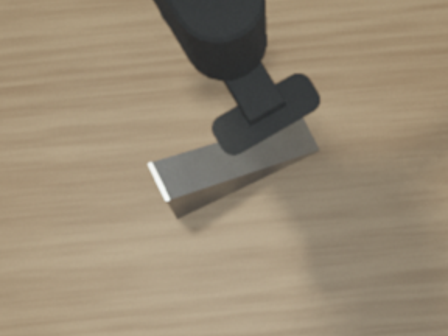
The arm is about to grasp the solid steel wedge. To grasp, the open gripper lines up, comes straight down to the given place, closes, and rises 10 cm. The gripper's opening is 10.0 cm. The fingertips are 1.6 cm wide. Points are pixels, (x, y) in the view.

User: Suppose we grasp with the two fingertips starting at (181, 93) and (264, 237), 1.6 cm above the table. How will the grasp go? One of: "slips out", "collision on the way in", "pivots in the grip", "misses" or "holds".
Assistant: holds
